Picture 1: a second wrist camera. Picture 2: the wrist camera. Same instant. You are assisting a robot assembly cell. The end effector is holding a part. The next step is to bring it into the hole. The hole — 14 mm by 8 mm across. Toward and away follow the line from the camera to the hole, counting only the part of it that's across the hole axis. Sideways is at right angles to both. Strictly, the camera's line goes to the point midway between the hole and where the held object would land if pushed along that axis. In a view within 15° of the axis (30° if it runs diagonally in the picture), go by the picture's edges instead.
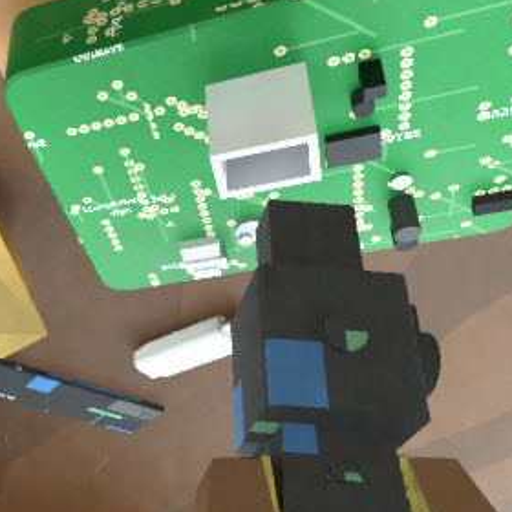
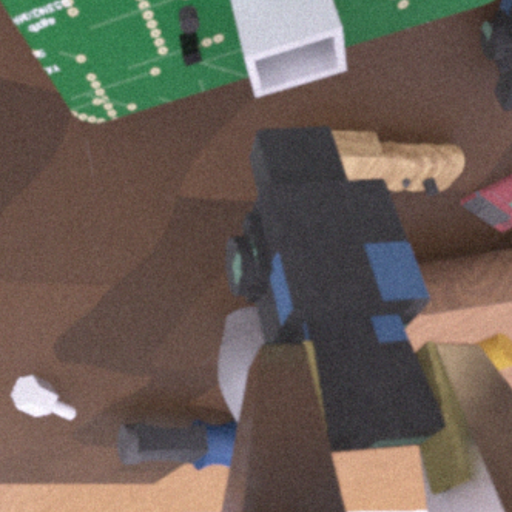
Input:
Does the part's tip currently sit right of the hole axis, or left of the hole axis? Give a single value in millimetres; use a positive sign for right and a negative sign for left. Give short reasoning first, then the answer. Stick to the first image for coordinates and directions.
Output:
Tip at (303, 216), hole at (266, 168)
Gap along the axis ≈ 13.9 mm
Pushed straight in, it lands at (293, 149)
Its miss has a component of 29.7 px right
Scale that way ≈ 6.4 px/mm
Offset = 29.7 / 6.4 = 4.6 mm
So: 4.6
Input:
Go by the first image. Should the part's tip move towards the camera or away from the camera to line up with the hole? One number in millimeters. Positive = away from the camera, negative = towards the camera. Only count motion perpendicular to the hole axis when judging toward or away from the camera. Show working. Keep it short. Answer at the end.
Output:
The first image: tip at (303, 216), hole at (266, 168)
The second image: tip at (288, 140), hole at (296, 64)
Let g be the gap along the axis, d the offset away from the first image's camera, and s the offset to the right in the first image
s ≈ 4.6 mm
In the first image it looks 8.1 mm out along the axis: 0.74 g + 0.67 d - 0.02 s = 8.1
In the second image it looks 12.0 mm out along the axis: 0.73 g - 0.68 d - 0.05 s = 12.0
Solving: g = 13.9 mm, d = -3.1 mm
So: 3.1
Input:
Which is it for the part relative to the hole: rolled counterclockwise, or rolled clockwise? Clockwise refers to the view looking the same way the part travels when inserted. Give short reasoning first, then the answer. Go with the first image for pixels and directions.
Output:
Across its tip, its midline runs from (263, 213) to (343, 219)
Matched to the hole, that would run from (261, 222) to (345, 209)
So it's rolled about 22° clockwise
So: Clockwise
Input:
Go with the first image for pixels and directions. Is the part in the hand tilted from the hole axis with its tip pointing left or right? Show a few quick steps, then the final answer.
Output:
Tip at (303, 216)
30 mm back along its center line: (321, 392)
If it were straight, that would be at (328, 391)
The difference has a component of 6.4 px left
At about 7.93 px/mm, that's 6.4 / 7.93 = 0.8 mm
Its rear end leans asin(0.8 / 30) = 2° that way, so its tip points right
So: Right
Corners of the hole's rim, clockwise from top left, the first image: (220, 160), (308, 142), (311, 175), (227, 191)
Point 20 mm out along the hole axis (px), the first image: (277, 265)
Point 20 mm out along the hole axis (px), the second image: (321, 149)
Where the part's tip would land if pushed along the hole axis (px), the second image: (273, 83)
